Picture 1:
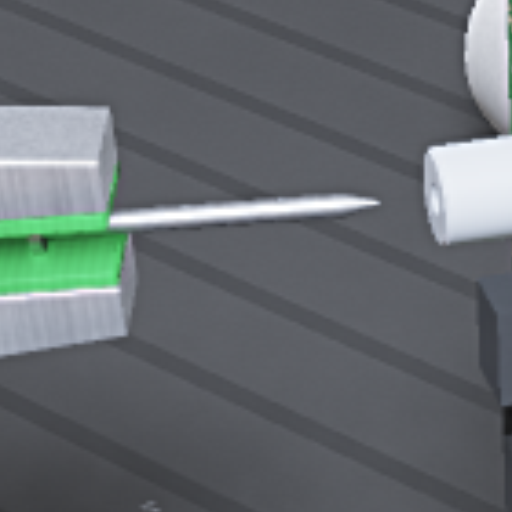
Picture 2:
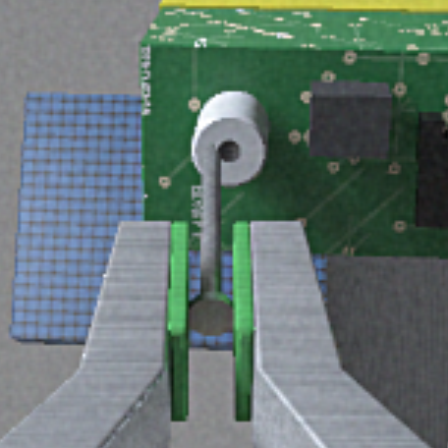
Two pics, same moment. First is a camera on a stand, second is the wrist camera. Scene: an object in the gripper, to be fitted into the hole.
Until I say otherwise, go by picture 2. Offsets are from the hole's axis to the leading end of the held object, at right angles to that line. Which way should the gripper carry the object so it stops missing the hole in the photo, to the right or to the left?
It should carry it to the right.
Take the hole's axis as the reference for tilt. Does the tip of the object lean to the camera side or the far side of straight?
It leans to the camera side, by 15°.
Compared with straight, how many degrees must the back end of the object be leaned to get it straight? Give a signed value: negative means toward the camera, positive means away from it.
-15°
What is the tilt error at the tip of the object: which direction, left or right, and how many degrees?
Left, 7°
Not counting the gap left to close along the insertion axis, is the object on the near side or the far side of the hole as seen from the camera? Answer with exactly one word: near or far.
near
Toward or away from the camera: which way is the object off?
Toward the camera
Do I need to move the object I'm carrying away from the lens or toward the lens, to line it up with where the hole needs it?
I need to move it away from the lens.
